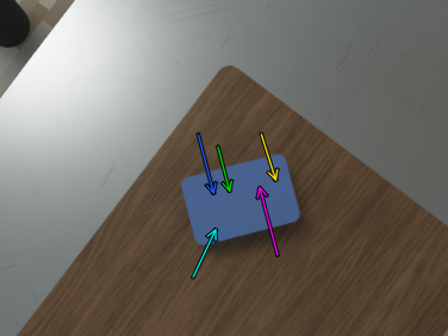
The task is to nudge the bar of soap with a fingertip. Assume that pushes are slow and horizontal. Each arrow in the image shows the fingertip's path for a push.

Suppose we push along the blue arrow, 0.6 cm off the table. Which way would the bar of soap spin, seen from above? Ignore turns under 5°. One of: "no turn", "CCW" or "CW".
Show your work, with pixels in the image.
The push goes from (198, 133) to (213, 193).
In the image, it goes mostly down.
The center of mass is at (238, 199).
The push's line passes left of the center of mass.
Pushing down, left of the center of mass, turns it counterclockwise.
Answer: CCW
